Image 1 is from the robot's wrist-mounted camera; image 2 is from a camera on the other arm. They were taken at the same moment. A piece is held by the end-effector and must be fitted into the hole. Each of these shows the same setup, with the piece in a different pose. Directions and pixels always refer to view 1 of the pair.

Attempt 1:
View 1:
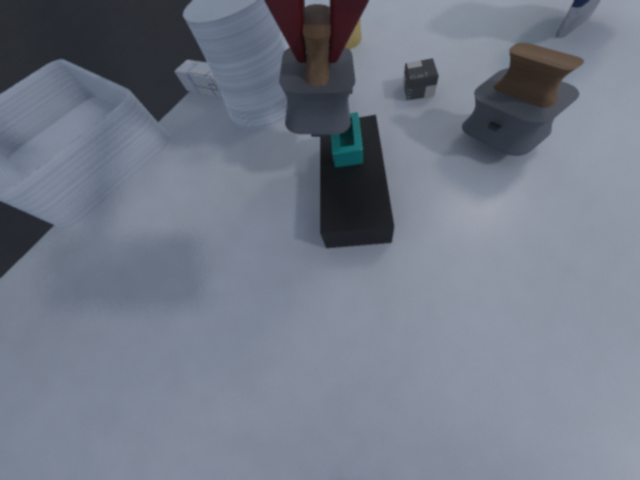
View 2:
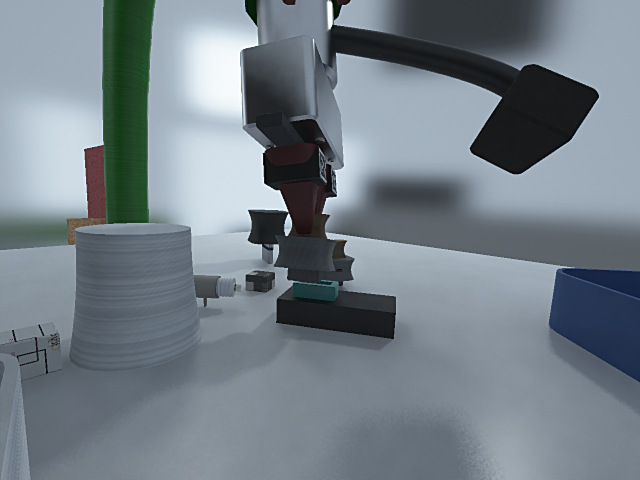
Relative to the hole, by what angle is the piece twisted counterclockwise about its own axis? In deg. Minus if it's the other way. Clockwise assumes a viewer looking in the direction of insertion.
0

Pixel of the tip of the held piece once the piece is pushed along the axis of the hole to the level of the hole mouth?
[319, 130]

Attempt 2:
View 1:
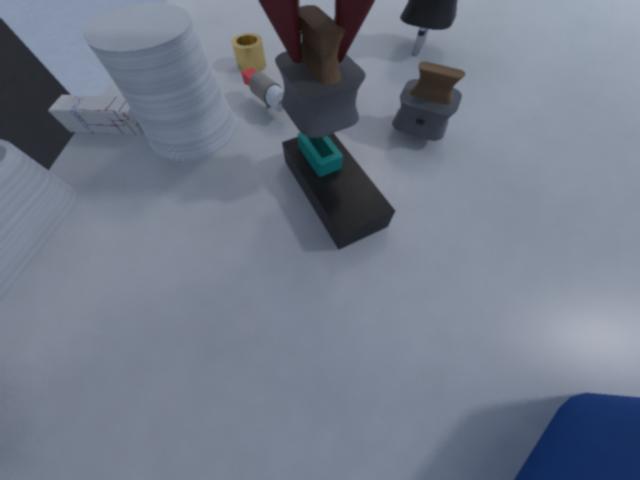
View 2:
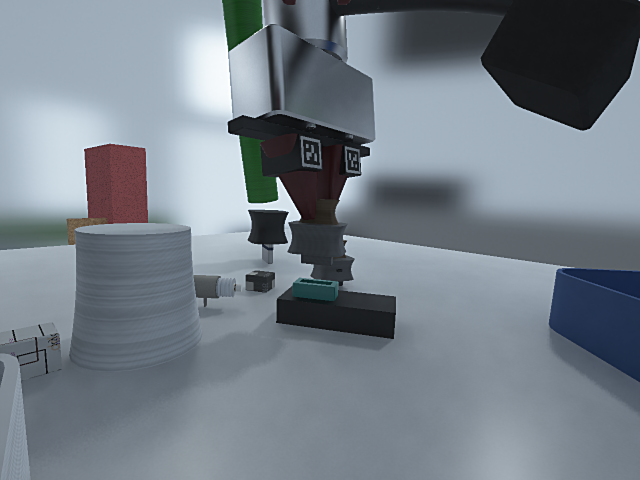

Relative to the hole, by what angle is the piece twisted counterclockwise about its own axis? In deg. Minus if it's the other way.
0

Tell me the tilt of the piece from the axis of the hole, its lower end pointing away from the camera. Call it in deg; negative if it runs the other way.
0

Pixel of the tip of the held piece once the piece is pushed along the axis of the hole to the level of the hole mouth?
[319, 143]

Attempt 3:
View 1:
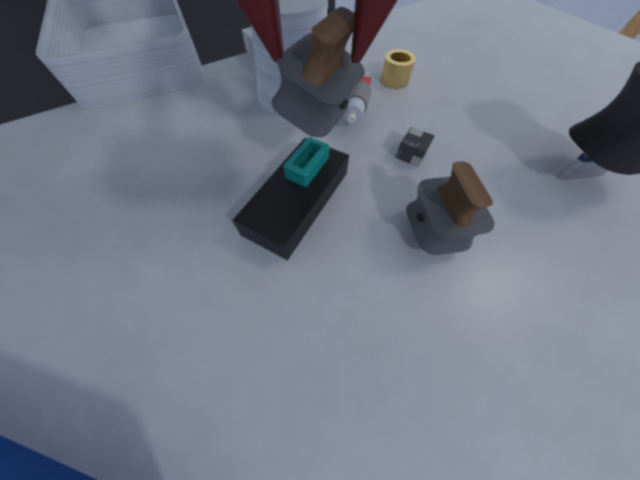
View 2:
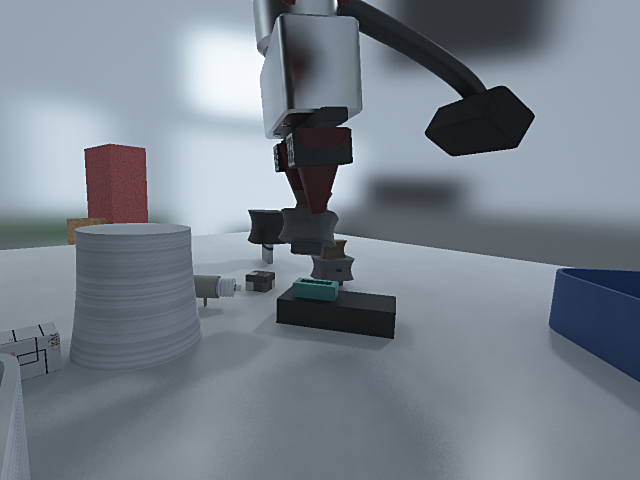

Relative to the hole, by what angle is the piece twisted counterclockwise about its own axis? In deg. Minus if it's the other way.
0

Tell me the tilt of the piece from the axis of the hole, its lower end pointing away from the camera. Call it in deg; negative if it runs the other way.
9

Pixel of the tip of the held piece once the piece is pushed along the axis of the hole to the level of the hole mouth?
[309, 146]

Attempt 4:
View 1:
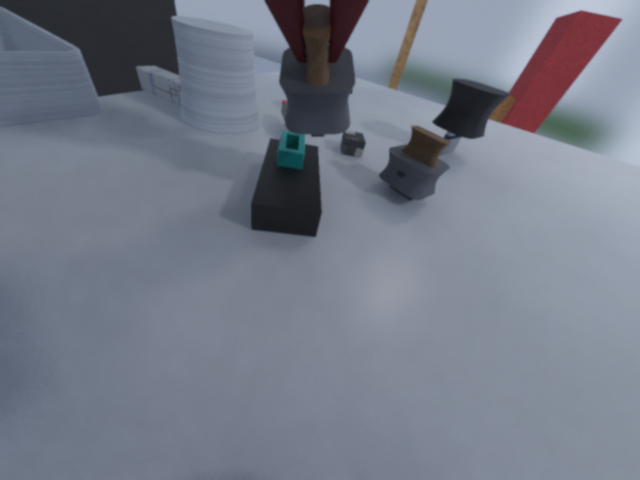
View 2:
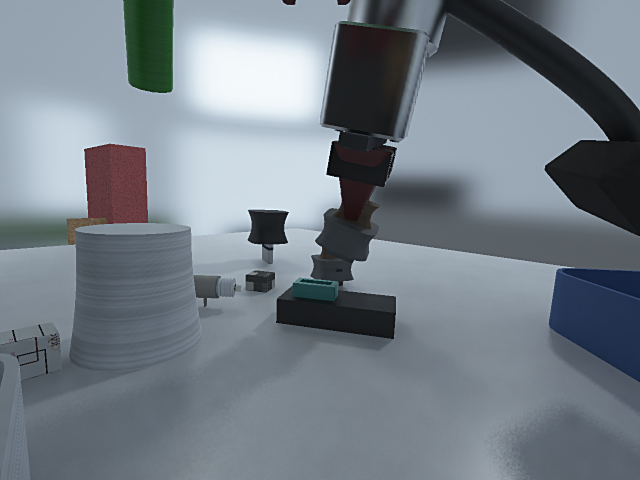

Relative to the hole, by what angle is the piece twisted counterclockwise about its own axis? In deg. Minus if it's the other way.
0

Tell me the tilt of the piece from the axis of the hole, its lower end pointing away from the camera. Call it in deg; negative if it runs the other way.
19

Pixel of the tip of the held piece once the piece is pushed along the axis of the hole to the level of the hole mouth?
[312, 154]

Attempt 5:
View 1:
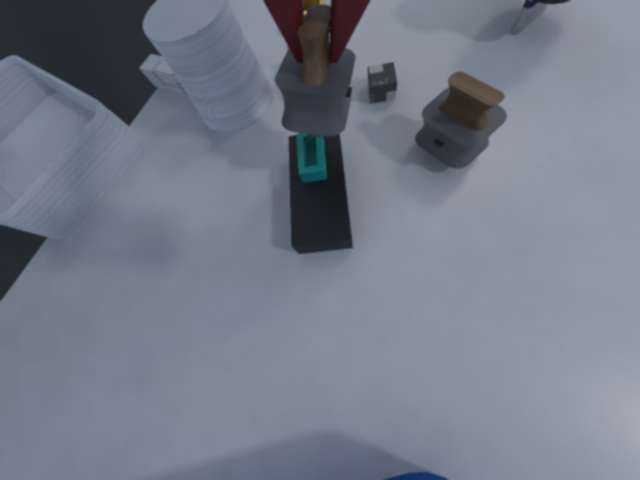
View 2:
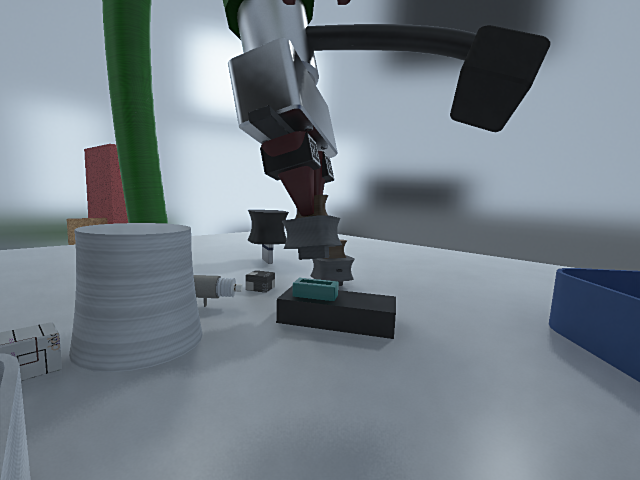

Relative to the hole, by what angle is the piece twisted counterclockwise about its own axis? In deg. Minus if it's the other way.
-13

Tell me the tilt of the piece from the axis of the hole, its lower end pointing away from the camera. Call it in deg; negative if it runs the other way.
-7

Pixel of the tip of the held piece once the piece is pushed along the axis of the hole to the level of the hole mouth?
[321, 142]

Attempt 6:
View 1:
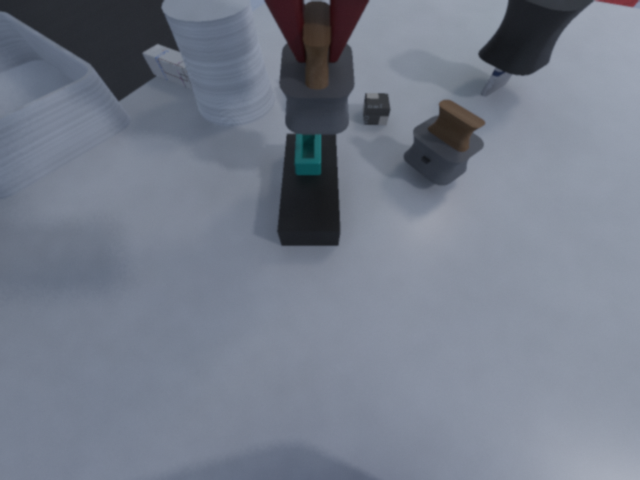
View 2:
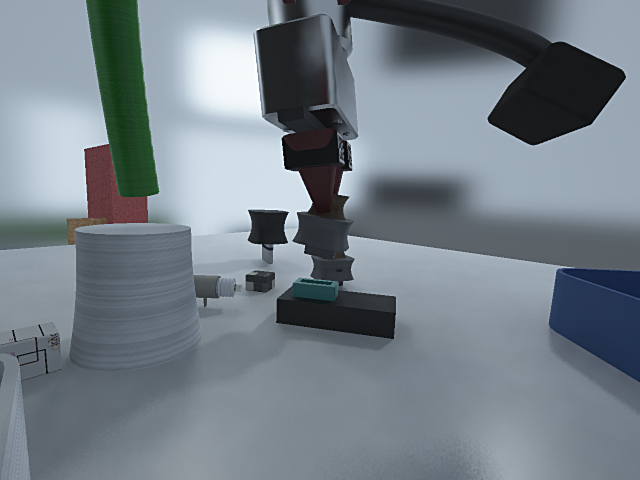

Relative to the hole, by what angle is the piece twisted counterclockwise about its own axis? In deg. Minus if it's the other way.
0

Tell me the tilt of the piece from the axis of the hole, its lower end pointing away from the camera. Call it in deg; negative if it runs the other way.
7

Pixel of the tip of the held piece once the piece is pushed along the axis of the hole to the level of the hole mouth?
[317, 145]
